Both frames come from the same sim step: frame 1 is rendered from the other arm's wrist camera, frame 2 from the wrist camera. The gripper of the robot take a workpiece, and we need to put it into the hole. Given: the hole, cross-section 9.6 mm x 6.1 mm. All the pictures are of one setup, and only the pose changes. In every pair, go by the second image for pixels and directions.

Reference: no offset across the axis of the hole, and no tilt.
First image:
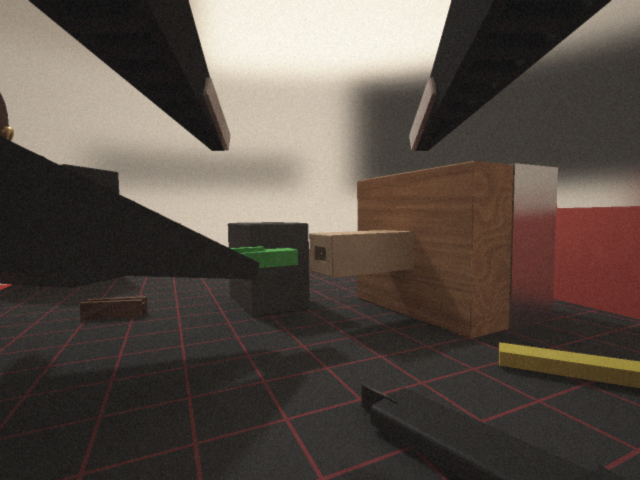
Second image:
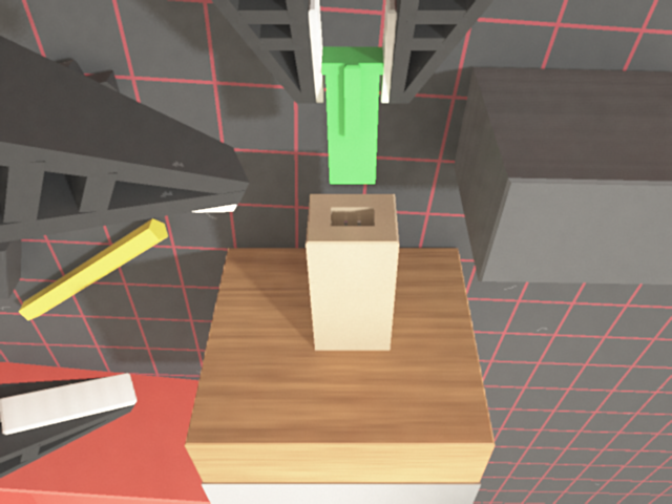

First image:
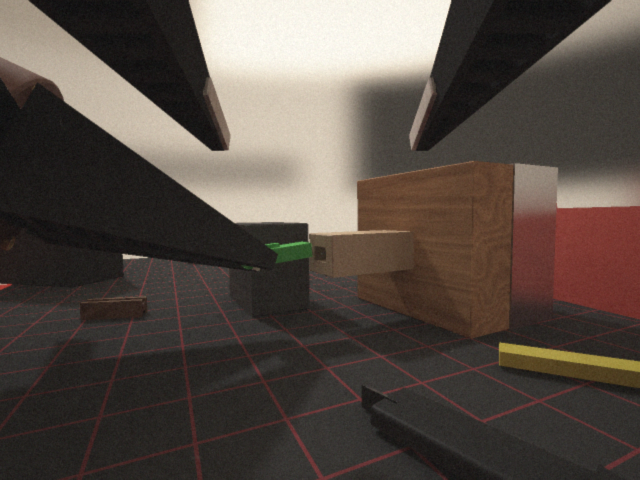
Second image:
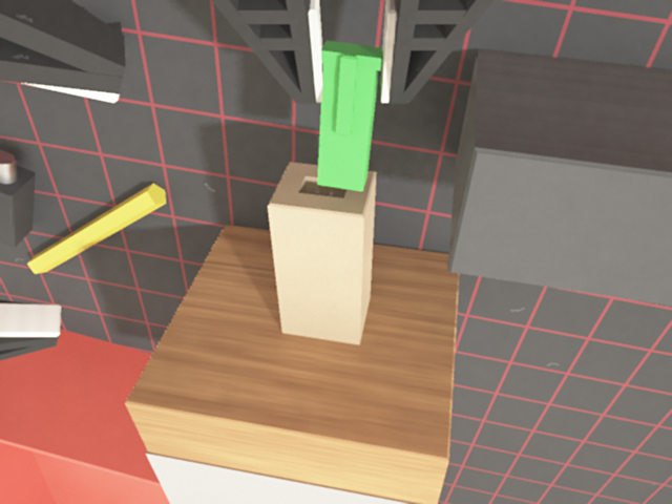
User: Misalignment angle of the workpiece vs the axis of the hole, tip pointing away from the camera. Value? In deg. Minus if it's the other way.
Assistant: -5

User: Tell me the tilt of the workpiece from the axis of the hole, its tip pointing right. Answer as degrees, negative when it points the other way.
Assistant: -4
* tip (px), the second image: [342, 181]
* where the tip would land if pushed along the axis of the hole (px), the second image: [342, 194]
